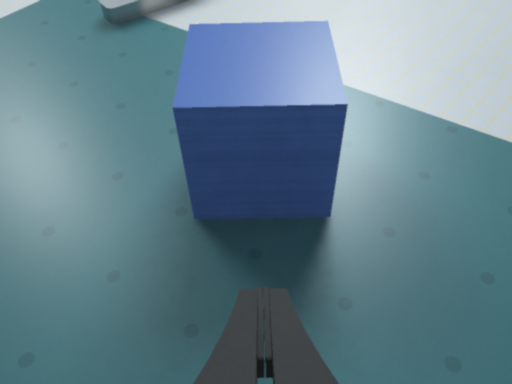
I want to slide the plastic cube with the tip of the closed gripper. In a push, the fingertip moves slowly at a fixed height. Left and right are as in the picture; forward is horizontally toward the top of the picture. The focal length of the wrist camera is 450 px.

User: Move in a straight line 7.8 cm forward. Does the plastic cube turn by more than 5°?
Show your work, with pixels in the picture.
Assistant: The push goes from (263, 295) to (259, 117).
In the picture, it goes mostly up.
The center of mass is at (260, 120). Projected to the push's height, it's at (260, 115).
The push's line passes through the center of mass.
Pushing up, through the center of mass, slides it with almost no turn.
Answer: No

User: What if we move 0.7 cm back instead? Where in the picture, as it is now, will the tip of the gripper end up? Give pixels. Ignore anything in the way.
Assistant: (263, 319)
